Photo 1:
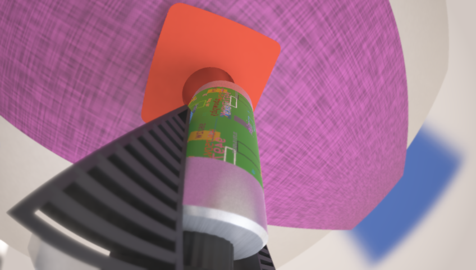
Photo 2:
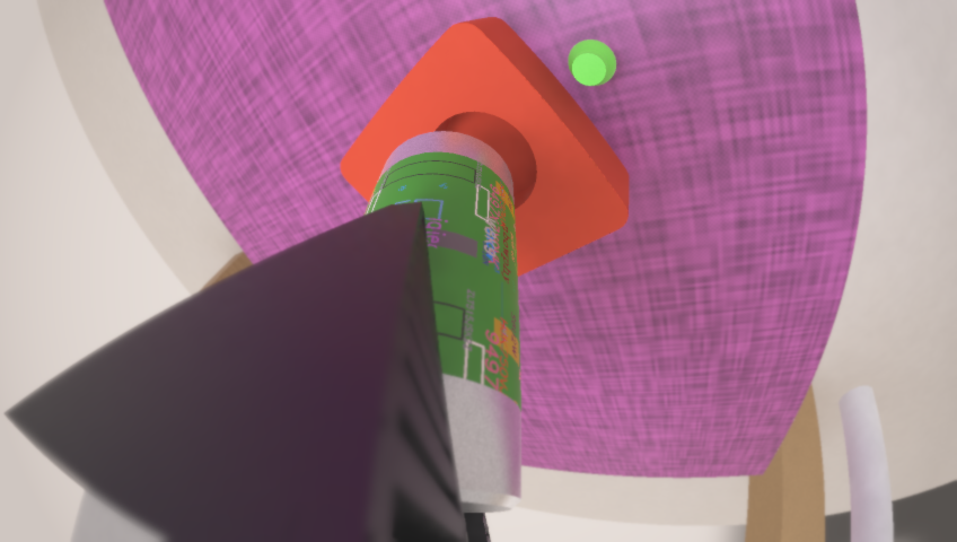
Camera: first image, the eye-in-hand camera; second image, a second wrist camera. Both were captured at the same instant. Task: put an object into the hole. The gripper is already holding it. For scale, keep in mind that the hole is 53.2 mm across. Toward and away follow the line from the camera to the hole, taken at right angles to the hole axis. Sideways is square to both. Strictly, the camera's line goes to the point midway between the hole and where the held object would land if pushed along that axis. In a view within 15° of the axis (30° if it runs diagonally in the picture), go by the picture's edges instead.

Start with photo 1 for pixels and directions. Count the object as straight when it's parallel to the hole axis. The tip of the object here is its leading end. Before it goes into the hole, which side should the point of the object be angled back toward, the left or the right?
It should be angled back toward the left.
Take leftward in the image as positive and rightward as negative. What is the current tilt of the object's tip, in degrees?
-18°
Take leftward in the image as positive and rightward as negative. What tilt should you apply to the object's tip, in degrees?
18°
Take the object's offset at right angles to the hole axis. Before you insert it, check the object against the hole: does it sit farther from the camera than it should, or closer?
Farther
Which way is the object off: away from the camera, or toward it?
away
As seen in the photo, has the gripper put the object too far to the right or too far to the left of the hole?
It has put it too far to the right.
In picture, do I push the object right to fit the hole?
No
